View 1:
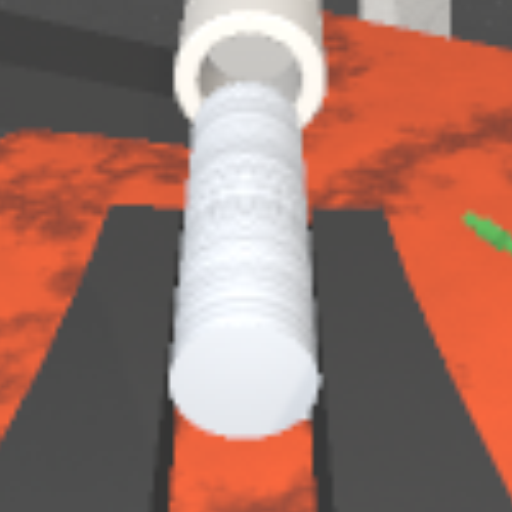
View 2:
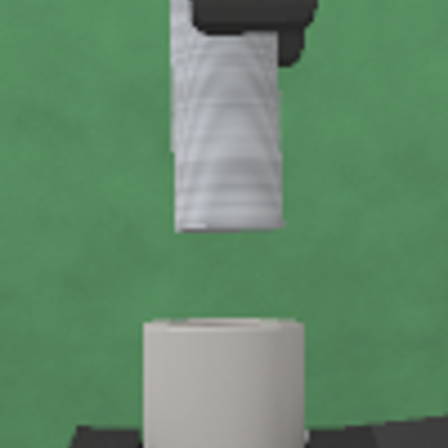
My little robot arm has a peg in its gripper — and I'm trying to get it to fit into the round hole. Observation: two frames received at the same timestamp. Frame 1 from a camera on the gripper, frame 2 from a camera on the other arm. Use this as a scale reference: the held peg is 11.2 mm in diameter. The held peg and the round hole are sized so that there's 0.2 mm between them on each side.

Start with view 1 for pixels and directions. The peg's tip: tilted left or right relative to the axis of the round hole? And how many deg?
Left, 1°
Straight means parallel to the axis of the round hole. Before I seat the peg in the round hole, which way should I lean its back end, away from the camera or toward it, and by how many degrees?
Away from the camera, by 2 degrees.
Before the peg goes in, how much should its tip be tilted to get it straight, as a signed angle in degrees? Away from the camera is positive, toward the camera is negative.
-2°
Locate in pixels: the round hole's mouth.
[249, 82]
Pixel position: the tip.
[246, 130]
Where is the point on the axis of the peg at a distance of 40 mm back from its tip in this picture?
[244, 378]
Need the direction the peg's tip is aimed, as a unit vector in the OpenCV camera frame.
[0.04, -0.41, 0.91]
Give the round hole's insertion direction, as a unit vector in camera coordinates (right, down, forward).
[0.06, -0.43, 0.90]
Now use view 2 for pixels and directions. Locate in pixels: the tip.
[229, 229]
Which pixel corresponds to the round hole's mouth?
[224, 322]
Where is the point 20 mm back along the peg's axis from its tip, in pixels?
[223, 40]
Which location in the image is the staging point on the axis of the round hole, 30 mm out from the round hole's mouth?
[224, 37]
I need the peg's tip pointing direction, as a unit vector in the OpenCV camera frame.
[0.03, 1.00, 0.03]
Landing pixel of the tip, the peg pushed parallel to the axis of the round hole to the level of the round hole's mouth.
[229, 322]
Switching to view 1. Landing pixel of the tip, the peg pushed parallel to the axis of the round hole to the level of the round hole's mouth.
[249, 87]
